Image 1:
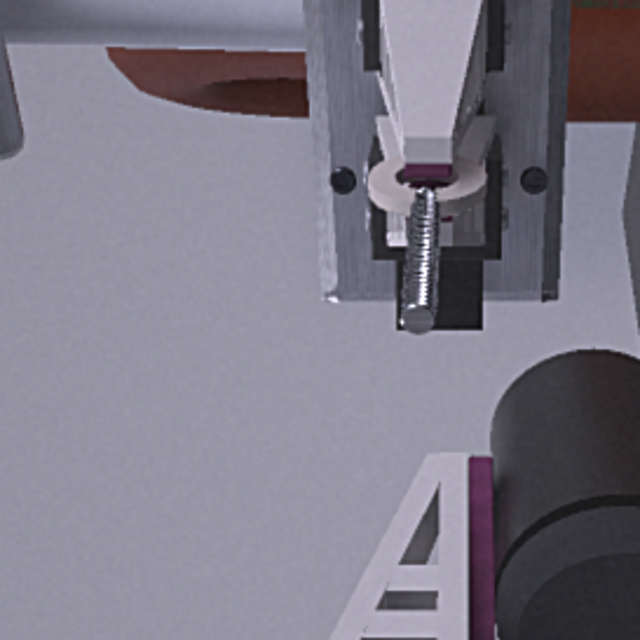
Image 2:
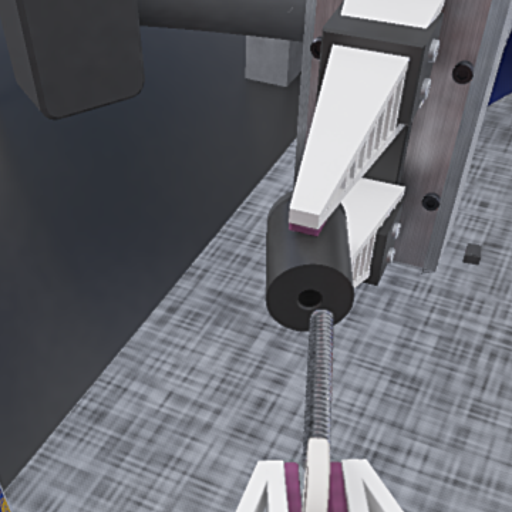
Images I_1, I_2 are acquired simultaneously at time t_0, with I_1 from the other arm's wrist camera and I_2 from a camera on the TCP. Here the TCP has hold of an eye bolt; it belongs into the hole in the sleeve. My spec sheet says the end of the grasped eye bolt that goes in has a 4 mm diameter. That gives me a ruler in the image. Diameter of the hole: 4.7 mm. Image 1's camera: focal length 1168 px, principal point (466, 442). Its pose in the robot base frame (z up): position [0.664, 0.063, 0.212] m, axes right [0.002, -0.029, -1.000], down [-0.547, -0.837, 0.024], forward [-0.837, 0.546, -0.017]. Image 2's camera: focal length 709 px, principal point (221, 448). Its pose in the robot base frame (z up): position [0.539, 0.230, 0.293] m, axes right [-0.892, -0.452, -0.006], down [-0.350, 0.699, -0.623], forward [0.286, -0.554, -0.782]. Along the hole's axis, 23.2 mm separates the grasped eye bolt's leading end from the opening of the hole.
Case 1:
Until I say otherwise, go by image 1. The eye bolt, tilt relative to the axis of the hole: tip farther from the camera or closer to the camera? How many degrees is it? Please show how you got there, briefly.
Tip at (417, 320)
30 mm back along its center line: (426, 201)
If it were straight, that would be at (425, 216)
The difference has a component of 14.6 px closer to the camera
At about 7.34 px/mm, that's 14.6 / 7.34 = 2.0 mm
Its back end leans asin(2.0 / 30) = 4° that way, so its tip points farther from the camera
Answer: 4° farther
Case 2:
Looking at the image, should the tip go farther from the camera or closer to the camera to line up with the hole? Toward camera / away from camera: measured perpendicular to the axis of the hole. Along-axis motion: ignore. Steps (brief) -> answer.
Image 1: tip at (417, 320), hole at (587, 435)
Image 2: tip at (321, 317), hole at (309, 299)
Let g be the gap along the axis, d the offset away from image 1's camera, and s the offset to the right in image 1
s ≈ -16.4 mm
In image 1 it looks 15.2 mm out along the axis: 0.54 g - 0.83 d - 0.12 s = 15.2
In image 2 it looks 3.1 mm out along the axis: 0.66 g + 0.12 d + 0.74 s = 3.1
Solving: g = 23.2 mm, d = -0.8 mm
Answer: Farther
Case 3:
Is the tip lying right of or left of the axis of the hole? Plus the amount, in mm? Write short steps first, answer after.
Tip at (417, 320), hole at (587, 435)
Gap along the axis ≈ 23.2 mm
Pushed straight in, it lands at (409, 434)
Its miss has a component of 178.6 px left
Scale that way ≈ 10.92 px/mm
Offset = 178.6 / 10.92 = 16.4 mm
Answer: 16.4 mm left
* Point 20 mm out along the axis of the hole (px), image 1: (571, 334)
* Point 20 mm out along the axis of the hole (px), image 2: (312, 372)
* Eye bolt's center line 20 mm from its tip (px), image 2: (318, 411)
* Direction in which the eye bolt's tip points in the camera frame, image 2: [0.11, -0.80, 0.59]
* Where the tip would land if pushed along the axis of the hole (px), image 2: (316, 231)
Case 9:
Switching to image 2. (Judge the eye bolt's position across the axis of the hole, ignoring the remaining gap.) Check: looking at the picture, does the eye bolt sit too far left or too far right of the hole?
Too far right
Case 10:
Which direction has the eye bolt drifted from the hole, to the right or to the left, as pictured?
It has drifted to the right.
